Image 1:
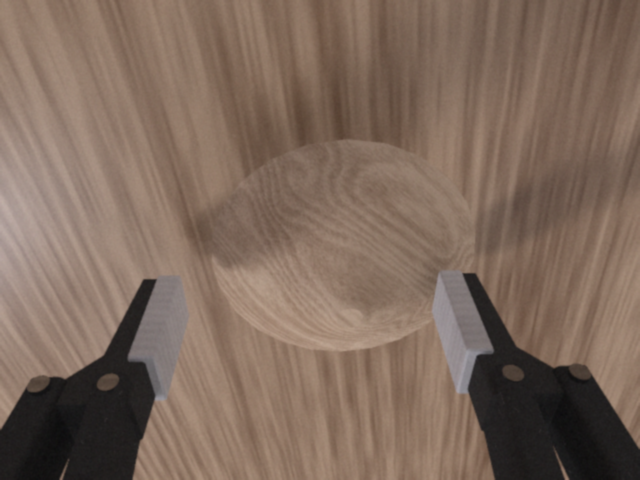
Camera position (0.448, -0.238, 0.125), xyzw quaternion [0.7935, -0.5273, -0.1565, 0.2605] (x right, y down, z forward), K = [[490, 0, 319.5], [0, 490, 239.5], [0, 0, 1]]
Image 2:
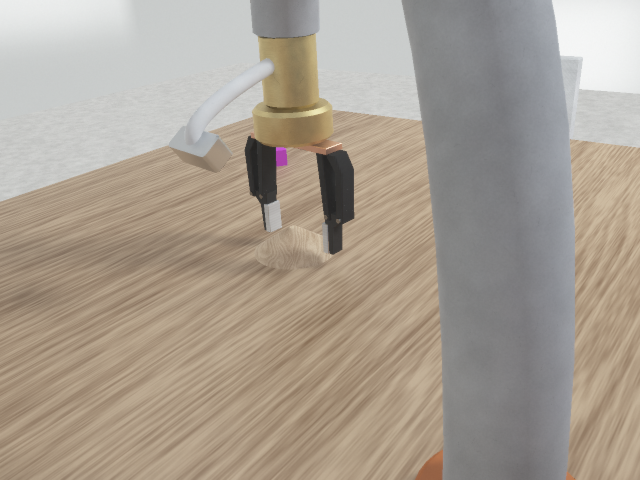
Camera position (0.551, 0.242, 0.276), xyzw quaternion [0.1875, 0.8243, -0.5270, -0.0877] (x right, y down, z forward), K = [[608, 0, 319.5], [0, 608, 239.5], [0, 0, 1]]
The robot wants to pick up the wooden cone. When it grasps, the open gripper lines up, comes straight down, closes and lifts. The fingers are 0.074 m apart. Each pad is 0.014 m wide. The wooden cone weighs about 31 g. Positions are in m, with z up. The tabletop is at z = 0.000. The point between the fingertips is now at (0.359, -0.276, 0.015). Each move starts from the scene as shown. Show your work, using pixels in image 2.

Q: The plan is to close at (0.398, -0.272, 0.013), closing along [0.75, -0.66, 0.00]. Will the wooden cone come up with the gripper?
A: Open fingertips: (231, 248) and (301, 254)
Their height above the table: 0.013 m
Way in: clear.
Between the pads: nothing. They close 0.003 m short of it.
Answer: No

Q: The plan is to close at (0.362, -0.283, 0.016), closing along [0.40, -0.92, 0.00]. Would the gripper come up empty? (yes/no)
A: Open fingertips: (271, 227) and (322, 246)
Their height above the table: 0.016 m
Way in: clear.
The fingers overlap it by 0.010 m from their tips.
They meet a corner or a slope.
That's too steep for friction to hold.
Answer: yes
